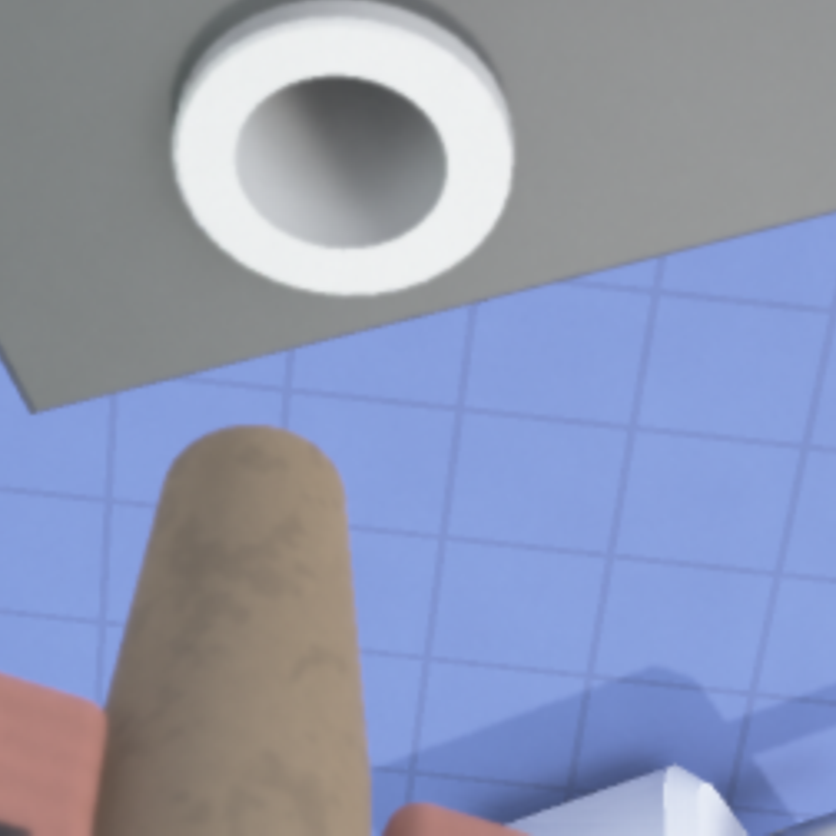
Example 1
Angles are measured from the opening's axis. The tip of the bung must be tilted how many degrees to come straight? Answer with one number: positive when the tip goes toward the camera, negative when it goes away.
+6°

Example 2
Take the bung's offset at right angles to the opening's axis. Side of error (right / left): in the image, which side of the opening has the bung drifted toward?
Left

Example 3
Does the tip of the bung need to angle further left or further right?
Further right
